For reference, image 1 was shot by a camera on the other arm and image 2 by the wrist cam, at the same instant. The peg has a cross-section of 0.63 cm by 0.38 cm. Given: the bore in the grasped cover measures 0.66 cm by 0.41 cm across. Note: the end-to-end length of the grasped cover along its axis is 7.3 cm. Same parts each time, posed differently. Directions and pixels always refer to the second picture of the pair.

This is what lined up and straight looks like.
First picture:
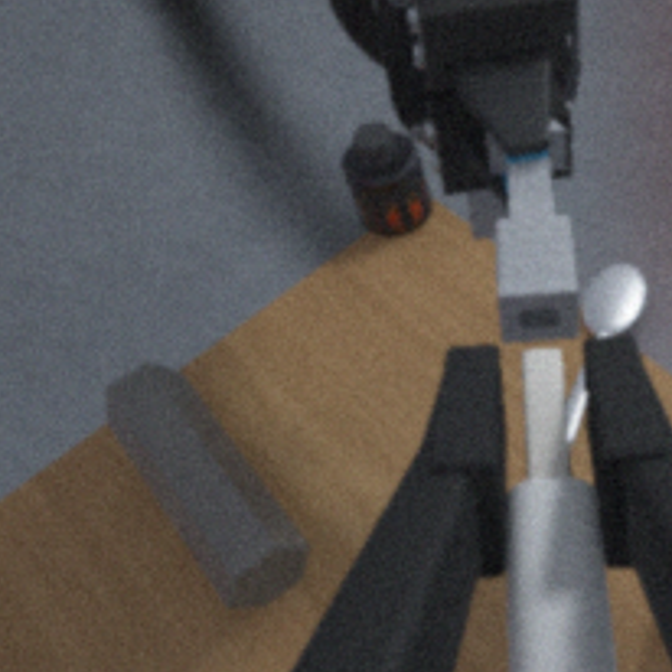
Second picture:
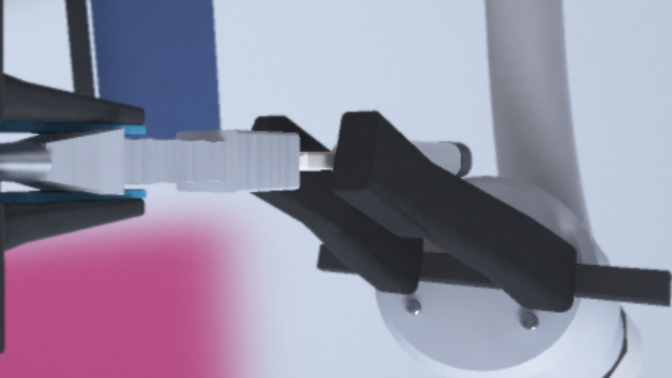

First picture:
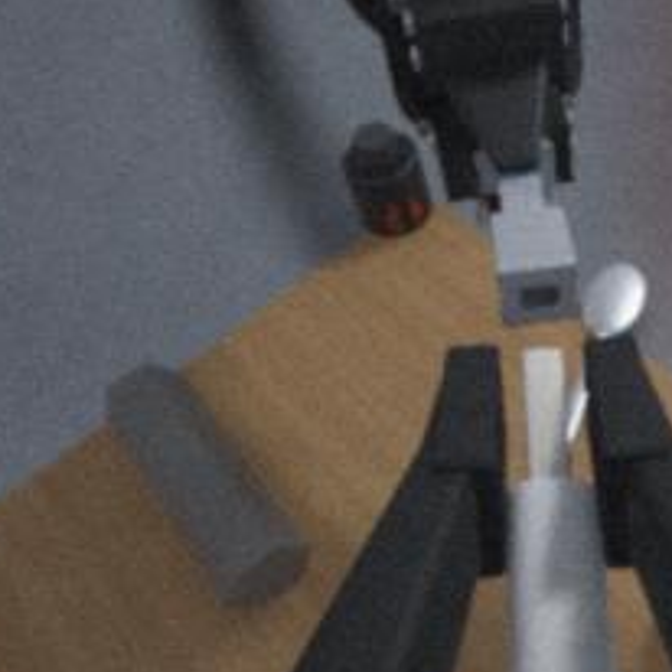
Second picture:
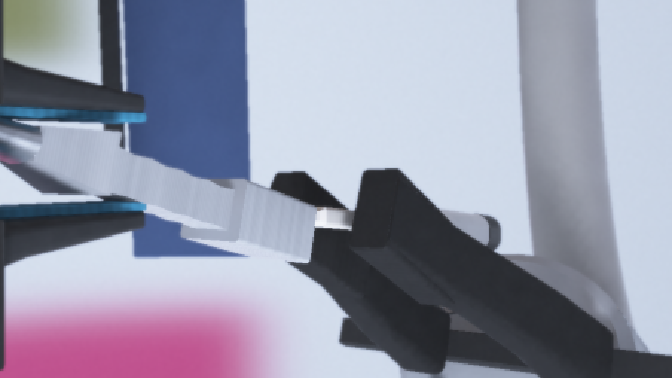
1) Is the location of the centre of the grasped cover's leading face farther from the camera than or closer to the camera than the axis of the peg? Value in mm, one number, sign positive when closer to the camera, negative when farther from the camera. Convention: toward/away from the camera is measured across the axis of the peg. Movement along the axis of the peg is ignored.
0.5
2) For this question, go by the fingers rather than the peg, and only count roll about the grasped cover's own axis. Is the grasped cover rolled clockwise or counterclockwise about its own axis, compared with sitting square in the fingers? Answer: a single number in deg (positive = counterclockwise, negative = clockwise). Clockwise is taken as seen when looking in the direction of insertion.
1
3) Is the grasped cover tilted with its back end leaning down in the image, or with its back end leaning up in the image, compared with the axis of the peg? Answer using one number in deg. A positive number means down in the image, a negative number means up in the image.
-9
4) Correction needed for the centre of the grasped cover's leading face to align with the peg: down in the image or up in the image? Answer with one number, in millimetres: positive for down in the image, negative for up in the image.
-3.8
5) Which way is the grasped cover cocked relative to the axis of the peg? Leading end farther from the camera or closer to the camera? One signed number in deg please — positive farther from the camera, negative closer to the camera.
-4
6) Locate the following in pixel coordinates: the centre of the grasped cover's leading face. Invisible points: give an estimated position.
(284,233)
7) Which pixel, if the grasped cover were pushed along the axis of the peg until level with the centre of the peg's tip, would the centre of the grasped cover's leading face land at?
(310,234)
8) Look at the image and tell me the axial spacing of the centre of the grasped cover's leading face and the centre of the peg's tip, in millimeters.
9.5

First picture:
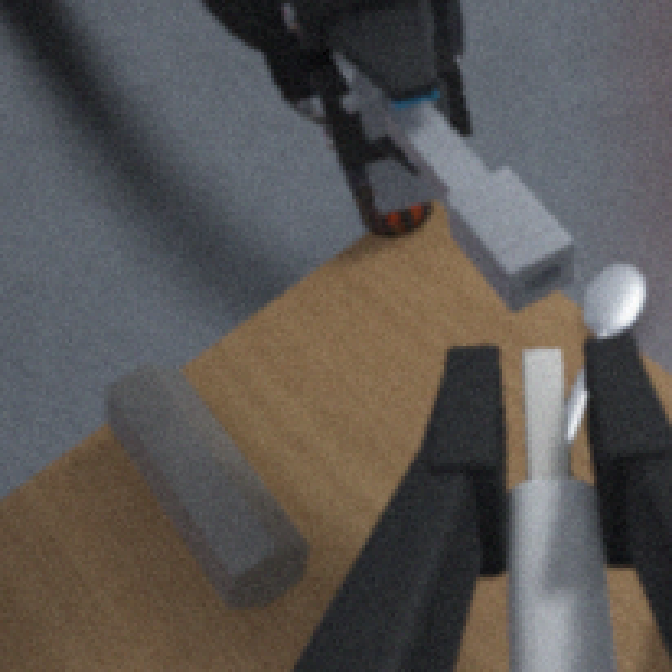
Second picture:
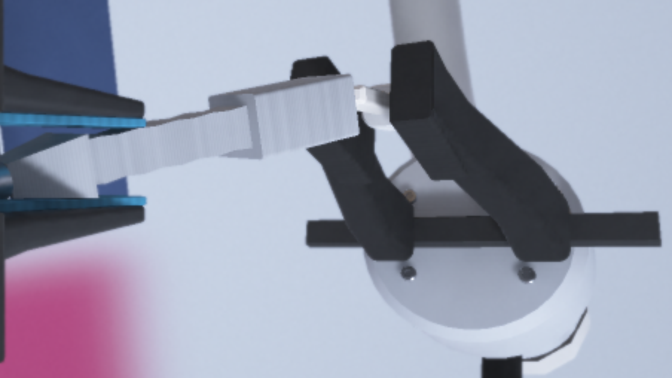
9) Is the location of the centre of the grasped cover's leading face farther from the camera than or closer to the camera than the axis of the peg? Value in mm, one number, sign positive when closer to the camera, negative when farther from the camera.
2.1
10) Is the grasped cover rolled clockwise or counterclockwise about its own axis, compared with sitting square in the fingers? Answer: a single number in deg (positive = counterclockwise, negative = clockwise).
-3
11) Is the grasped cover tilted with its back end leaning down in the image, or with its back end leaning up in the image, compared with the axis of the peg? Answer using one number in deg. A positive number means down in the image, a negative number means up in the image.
19
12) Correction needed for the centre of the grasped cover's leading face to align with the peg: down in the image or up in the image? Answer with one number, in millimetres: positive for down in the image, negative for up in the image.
-2.5
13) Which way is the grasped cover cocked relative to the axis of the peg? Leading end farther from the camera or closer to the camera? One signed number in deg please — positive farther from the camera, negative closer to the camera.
-25
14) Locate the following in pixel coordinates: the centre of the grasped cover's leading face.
(330,105)
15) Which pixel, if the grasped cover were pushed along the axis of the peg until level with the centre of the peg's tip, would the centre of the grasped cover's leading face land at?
(355,110)
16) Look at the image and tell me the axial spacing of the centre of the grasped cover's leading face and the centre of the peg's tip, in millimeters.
15.1

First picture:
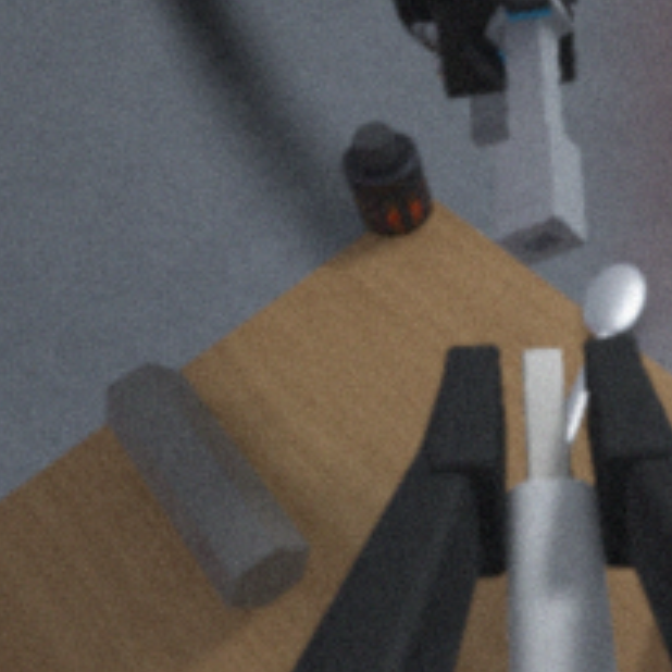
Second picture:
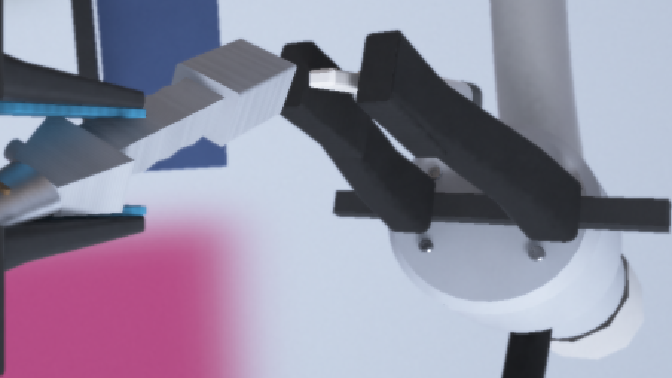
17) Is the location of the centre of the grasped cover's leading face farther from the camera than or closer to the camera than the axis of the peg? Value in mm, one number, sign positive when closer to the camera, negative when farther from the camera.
1.7
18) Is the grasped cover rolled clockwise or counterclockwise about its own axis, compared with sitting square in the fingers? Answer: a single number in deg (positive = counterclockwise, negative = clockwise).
-30
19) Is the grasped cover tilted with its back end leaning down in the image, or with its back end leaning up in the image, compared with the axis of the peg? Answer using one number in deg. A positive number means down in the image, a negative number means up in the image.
18
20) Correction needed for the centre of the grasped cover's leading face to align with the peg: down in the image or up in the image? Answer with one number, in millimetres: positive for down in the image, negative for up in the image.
-1.5
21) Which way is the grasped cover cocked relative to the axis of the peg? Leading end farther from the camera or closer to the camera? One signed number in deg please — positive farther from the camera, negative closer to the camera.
5
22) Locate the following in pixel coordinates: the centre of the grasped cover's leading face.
(260,75)
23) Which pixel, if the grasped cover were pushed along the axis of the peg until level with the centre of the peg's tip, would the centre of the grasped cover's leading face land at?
(325,85)
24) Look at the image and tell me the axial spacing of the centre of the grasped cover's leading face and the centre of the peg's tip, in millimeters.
26.8

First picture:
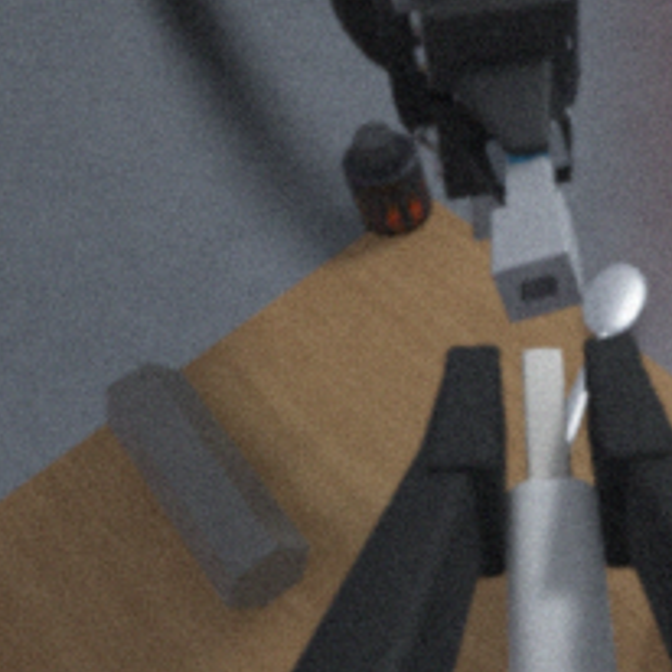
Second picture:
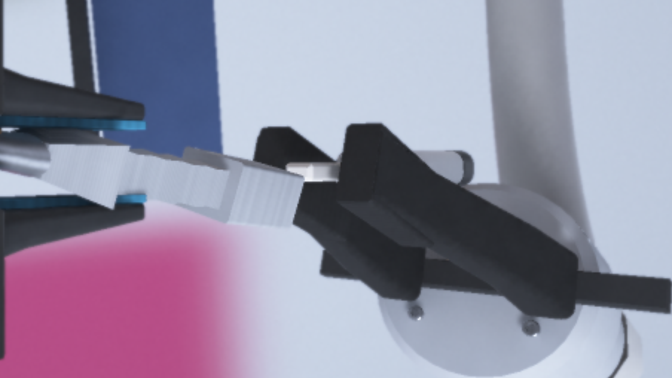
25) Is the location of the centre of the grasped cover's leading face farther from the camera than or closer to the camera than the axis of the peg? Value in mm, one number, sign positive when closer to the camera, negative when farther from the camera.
0.0
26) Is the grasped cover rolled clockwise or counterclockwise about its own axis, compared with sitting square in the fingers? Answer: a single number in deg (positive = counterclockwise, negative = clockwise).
-14
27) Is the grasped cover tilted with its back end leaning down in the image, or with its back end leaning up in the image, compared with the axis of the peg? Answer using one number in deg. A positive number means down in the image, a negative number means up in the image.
-7
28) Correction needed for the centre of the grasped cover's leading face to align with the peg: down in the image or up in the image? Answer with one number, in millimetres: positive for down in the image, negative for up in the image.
-4.1
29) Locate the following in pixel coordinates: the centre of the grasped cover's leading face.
(269,194)
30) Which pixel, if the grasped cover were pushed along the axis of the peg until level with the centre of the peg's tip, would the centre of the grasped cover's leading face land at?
(298,192)
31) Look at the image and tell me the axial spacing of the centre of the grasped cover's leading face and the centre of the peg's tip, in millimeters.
11.2

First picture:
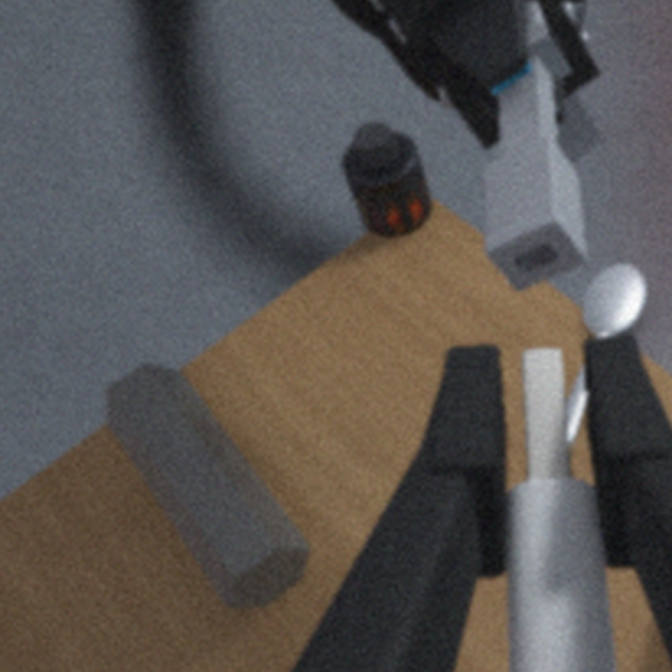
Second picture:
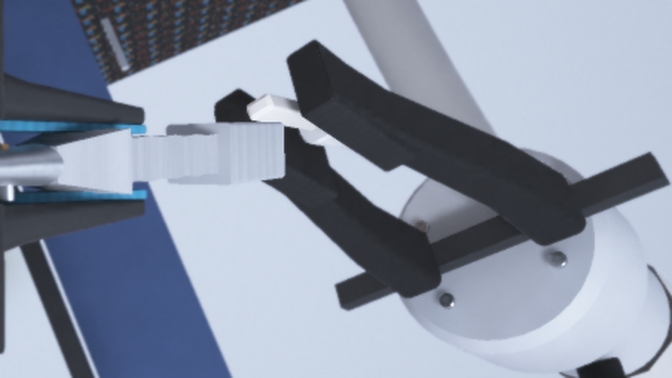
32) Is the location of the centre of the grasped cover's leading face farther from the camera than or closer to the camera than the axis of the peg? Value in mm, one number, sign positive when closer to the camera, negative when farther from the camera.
6.9
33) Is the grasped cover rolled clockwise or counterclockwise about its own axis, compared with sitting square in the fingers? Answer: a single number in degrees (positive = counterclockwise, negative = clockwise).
0
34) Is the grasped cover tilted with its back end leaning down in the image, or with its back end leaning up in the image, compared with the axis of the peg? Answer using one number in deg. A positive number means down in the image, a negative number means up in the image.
5
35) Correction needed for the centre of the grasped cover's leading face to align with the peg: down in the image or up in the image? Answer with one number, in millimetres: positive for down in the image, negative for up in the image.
-9.0
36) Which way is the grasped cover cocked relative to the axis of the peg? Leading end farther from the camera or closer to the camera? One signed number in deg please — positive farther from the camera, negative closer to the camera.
4
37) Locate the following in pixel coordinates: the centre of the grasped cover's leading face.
(254,150)
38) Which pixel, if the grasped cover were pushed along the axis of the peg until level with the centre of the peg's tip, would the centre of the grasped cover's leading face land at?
(278,153)
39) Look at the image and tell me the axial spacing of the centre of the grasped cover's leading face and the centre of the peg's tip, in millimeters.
10.1
